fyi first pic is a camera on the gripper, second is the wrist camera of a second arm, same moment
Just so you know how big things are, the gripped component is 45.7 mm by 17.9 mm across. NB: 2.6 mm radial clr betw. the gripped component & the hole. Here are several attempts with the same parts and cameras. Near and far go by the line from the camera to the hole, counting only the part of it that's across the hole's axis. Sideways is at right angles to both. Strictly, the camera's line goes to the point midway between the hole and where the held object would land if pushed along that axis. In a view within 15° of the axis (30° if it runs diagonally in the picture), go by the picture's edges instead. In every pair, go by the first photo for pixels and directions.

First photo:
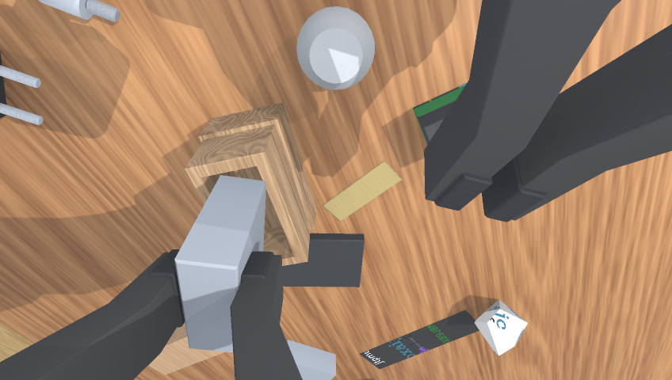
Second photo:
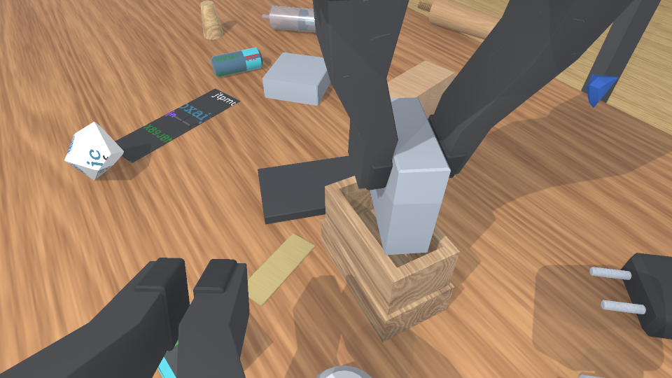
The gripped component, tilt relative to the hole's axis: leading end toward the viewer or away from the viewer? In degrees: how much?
0.8 degrees toward
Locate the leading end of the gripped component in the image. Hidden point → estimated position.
x=244, y=221
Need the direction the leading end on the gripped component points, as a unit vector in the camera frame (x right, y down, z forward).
[0.01, -0.58, 0.82]
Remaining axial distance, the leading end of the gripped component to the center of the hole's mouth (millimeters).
0.6 mm

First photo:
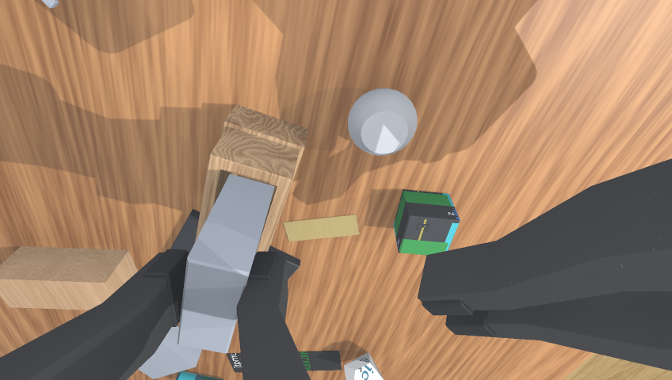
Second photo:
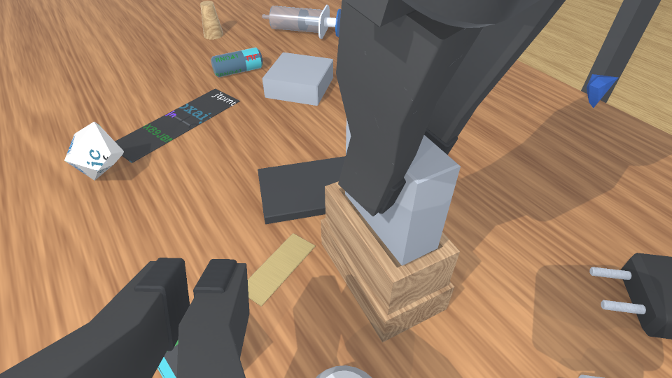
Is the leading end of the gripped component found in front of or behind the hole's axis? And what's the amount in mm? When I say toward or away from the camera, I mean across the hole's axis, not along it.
4.1 mm in front
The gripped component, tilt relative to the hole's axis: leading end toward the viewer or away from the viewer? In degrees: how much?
0.0 degrees
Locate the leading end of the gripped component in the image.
x=243, y=221
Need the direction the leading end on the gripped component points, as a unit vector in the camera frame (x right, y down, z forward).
[0.01, -0.58, 0.82]
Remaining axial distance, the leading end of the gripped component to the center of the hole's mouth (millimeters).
2.0 mm

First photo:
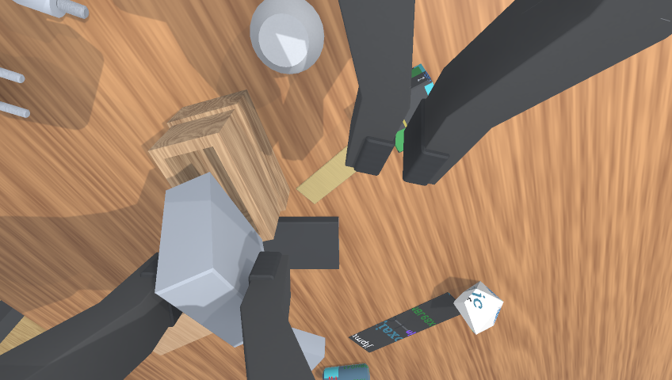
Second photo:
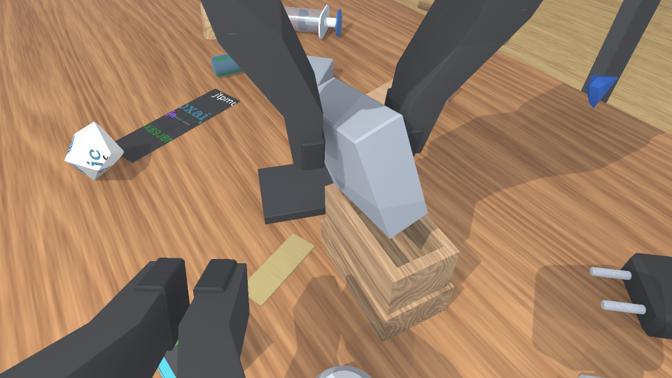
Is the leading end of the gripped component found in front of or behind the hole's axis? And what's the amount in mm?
5.5 mm in front
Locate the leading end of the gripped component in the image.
x=219, y=216
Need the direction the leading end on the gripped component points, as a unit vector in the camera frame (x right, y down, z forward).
[-0.28, -0.65, 0.71]
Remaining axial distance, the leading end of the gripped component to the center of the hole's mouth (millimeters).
15.4 mm

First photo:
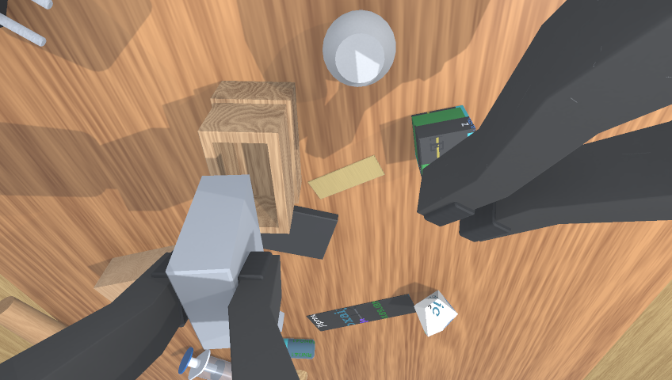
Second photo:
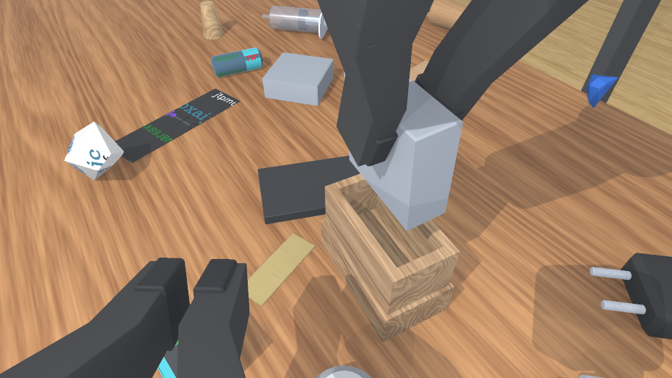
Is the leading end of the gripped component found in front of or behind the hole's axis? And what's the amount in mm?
0.8 mm behind
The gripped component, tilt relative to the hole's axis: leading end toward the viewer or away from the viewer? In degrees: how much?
2.7 degrees away
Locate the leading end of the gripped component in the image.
x=236, y=216
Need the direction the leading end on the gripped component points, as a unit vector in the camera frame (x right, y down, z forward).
[-0.07, -0.64, 0.76]
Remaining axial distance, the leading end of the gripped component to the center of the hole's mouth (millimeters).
18.0 mm
